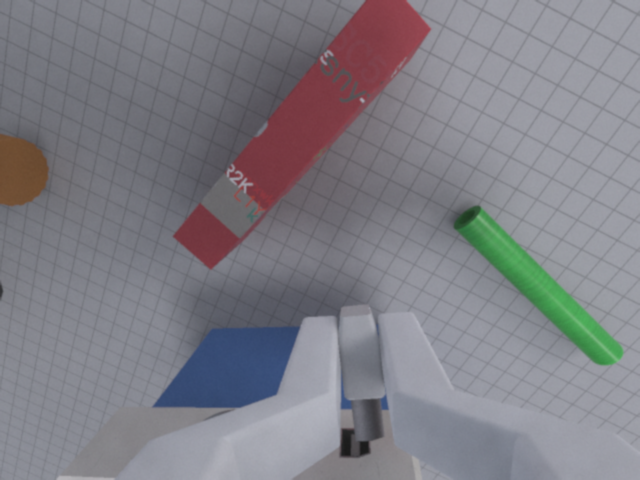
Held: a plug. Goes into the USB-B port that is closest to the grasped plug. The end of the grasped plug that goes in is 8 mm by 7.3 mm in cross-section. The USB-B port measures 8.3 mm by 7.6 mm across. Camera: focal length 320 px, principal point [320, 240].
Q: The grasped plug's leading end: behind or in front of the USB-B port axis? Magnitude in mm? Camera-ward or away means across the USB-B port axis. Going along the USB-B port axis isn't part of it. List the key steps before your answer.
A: Tip at [369, 430], USB-B port at [355, 442]
Gap along the axis ≈ 6.4 mm
Pushed straight in, it lands at [371, 449]
Its miss has a component of 7.3 px toward the viewer
Scale that way ≈ 3.39 px/mm
Offset = 7.3 / 3.39 = 2.2 mm
So: 2.2 mm in front
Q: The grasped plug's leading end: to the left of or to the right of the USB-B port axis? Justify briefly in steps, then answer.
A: Tip at [369, 430], USB-B port at [355, 442]
Gap along the axis ≈ 6.4 mm
Pushed straight in, it lands at [371, 449]
Its miss has a component of 15.4 px to the right
Scale that way ≈ 3.72 px/mm
Offset = 15.4 / 3.72 = 4.1 mm
So: Right
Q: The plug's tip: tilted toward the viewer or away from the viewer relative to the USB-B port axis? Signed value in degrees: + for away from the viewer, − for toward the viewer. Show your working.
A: Tip at [369, 430]
30 mm back along its center line: [356, 318]
If it were straight, that would be at [362, 331]
The difference has a component of 16.2 px away from the viewer
At about 2.27 px/mm, that's 16.2 / 2.27 = 7.1 mm
Its tail end leans asin(7.1 / 30) = 14° that way, so its tip points toward the viewer
So: -14
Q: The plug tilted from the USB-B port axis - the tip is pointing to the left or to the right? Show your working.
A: Tip at [369, 430]
30 mm back along its center line: [356, 318]
If it were straight, that would be at [362, 331]
The difference has a component of 5.1 px to the left
At about 4.11 px/mm, that's 5.1 / 4.11 = 1.2 mm
Its tail end leans asin(1.2 / 30) = 2° that way, so its tip points to the right
So: Right
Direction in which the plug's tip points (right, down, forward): [0.12, 0.99, 0.05]
